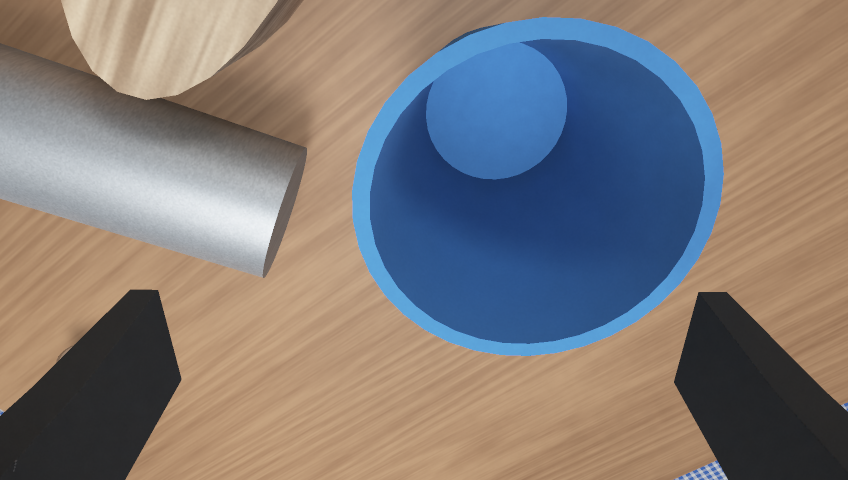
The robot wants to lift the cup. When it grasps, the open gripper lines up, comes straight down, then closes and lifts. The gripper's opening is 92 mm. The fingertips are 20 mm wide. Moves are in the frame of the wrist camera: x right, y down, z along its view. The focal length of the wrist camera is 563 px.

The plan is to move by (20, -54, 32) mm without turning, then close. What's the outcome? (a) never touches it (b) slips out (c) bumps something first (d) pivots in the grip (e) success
e
